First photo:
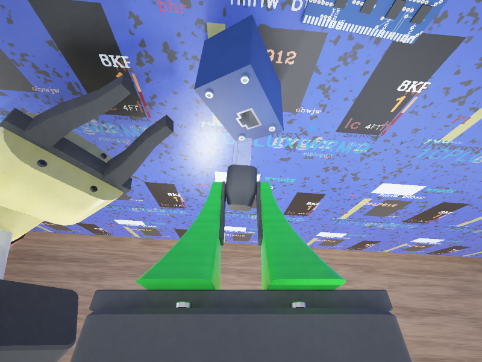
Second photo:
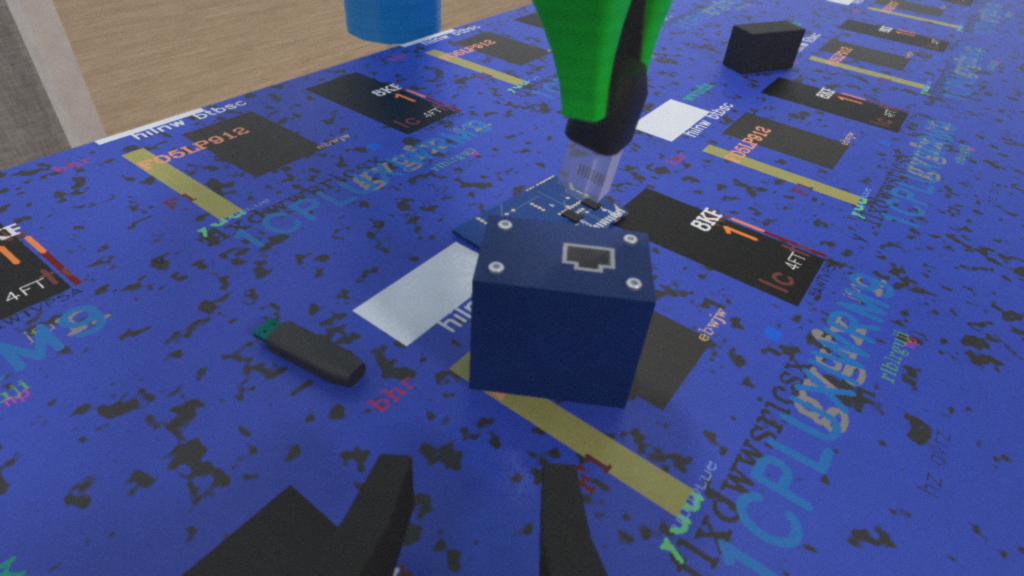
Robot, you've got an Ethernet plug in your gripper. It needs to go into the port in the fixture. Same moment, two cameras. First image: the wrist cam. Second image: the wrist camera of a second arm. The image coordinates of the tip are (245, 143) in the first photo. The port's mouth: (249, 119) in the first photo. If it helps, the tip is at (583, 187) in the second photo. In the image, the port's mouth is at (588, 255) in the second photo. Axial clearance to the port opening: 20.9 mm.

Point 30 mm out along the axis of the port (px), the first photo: (248, 163)
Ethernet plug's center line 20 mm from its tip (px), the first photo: (241, 180)
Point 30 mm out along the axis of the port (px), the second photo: (606, 157)
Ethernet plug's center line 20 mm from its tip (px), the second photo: (603, 118)
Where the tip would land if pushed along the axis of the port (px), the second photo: (572, 253)
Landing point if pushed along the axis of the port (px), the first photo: (246, 113)
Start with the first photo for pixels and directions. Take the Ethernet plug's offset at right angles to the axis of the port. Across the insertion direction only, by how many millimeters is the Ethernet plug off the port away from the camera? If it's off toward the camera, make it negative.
-4.1 mm
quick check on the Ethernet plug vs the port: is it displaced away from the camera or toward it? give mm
toward the camera, 4.1 mm
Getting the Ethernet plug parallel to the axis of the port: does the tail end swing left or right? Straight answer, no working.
Right
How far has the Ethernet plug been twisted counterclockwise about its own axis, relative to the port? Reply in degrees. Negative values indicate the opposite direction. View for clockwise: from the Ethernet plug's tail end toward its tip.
-27
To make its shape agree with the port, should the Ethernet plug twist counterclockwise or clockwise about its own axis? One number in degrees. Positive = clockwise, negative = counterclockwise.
-27
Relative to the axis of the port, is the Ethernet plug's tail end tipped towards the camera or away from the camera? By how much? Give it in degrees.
8° away
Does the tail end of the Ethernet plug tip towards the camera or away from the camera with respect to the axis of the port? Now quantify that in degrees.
8° away
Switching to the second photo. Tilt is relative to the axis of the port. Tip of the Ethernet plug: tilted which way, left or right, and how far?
6° to the left
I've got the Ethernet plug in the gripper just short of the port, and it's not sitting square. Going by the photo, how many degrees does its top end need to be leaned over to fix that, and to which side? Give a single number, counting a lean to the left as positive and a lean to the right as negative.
6°
